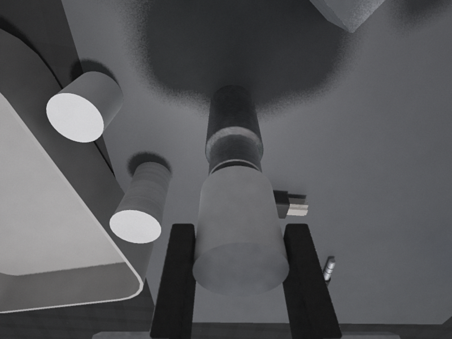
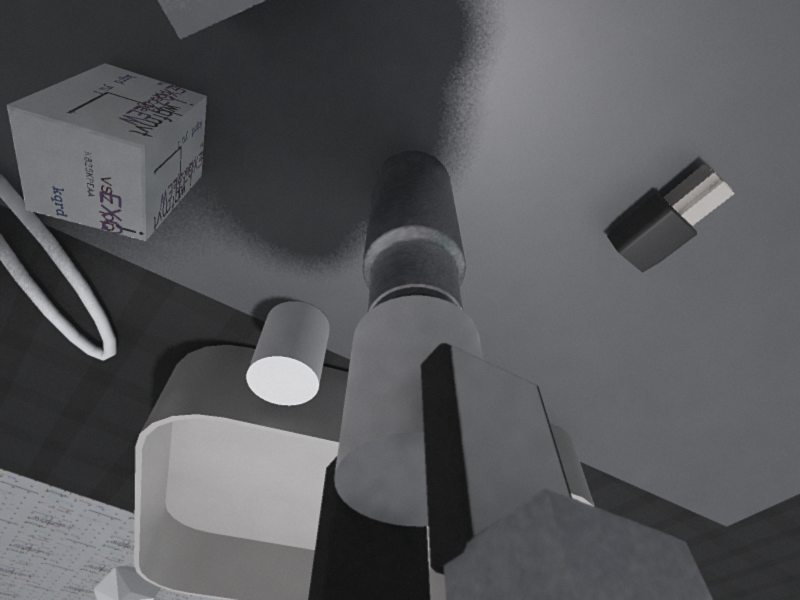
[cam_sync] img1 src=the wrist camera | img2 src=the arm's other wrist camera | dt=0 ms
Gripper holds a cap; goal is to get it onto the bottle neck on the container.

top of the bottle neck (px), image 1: (235,182)
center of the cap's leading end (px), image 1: (236,193)
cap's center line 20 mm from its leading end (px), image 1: (238,237)
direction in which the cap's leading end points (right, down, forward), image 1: [0.00, -0.61, 0.79]
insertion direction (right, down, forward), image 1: [0.00, -0.61, 0.79]
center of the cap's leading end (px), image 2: (416,344)
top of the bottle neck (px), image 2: (415,324)
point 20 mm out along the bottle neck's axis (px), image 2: (417,394)
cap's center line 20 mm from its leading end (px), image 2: (417,422)
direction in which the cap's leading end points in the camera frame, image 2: [0.01, -0.61, 0.79]
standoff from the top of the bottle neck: 6.7 mm
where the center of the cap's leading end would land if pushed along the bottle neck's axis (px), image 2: (415,324)
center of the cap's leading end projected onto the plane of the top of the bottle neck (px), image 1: (236,182)
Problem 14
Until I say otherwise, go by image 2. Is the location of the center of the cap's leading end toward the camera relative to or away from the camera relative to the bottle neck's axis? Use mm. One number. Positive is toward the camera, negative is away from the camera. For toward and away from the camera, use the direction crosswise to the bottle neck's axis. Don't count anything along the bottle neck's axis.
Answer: 0.2
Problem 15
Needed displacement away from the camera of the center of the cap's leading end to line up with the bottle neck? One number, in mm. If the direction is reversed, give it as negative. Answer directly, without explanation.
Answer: 0.2
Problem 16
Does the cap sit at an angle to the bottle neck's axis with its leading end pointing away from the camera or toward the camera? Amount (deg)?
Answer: 0°
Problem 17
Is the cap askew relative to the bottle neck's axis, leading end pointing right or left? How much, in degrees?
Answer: 0°
